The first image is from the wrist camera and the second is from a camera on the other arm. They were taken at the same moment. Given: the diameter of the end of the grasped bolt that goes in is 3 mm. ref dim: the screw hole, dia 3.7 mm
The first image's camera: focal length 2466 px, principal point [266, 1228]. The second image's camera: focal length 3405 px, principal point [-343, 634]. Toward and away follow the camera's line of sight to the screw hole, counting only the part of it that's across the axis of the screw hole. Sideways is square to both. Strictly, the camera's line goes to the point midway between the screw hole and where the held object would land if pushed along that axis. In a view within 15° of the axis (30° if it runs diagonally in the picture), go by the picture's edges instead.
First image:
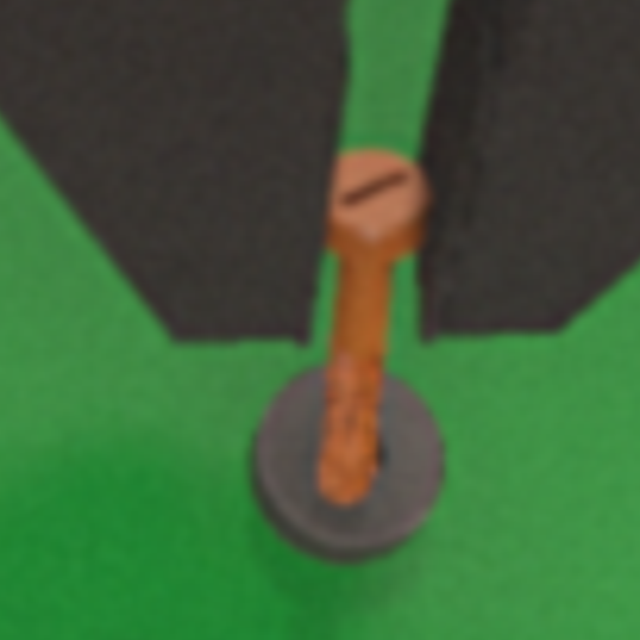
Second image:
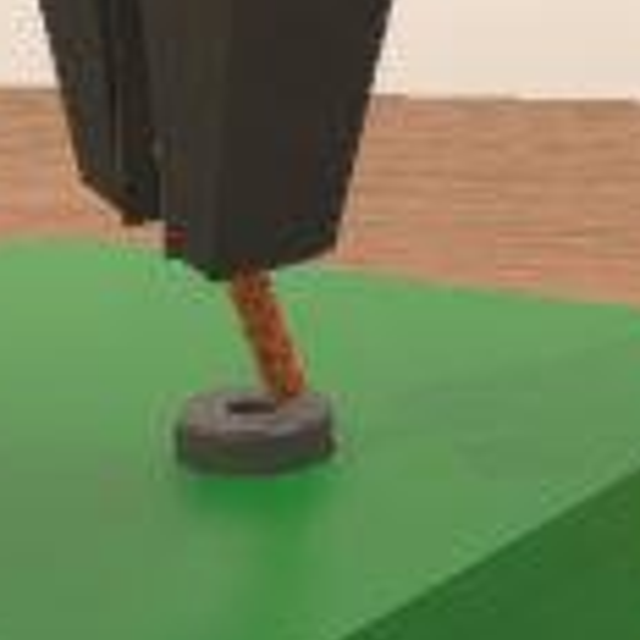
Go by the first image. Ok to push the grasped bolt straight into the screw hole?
No. Swing the grasped bolt's tail end 17 deg right and 13 deg toward the camera, pivoting on its tip. Shift the grasped bolt 0.2 cm away from the camera. Then push it straight in.
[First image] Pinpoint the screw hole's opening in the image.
[354, 451]
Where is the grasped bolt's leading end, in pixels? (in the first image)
[344, 483]
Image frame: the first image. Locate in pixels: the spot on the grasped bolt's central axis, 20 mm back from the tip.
[370, 211]
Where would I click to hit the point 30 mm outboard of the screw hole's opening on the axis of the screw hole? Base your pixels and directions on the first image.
[506, 199]
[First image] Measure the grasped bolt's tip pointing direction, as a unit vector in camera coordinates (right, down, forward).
[-0.03, 0.39, 0.92]
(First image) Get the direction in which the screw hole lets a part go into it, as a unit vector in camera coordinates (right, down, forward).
[-0.19, 0.07, 0.98]
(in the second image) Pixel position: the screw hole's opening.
[252, 406]
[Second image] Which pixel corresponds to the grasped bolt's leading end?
[286, 392]
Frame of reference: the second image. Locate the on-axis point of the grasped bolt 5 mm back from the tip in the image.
[266, 334]
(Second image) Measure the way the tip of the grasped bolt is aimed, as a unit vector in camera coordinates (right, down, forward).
[0.38, 0.76, 0.53]
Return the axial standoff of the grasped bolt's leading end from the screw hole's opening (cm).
0.1 cm
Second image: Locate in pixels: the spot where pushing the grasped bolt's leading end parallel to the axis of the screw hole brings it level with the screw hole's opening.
[287, 403]
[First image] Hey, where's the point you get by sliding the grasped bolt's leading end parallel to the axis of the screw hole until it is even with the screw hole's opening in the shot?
[341, 489]
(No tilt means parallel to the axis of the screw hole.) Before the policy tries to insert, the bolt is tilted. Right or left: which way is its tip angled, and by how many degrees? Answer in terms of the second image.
Right, 14 degrees
